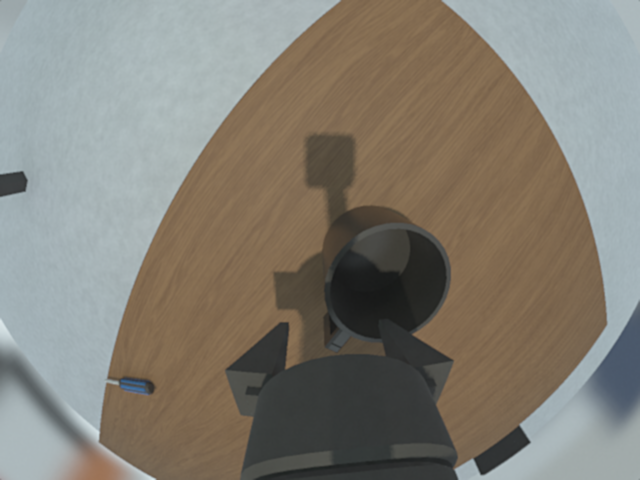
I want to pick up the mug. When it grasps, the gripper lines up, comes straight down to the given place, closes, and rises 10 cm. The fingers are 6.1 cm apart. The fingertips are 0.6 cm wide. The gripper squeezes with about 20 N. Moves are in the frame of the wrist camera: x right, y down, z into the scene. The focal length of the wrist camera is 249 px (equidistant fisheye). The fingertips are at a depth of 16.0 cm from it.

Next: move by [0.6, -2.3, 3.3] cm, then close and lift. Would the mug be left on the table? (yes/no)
no

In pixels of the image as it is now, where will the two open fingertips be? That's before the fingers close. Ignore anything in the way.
[301, 284] and [378, 282]

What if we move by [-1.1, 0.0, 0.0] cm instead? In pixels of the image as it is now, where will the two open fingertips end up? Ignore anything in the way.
[273, 324] and [363, 323]

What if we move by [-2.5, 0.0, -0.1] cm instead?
[252, 324] and [342, 324]
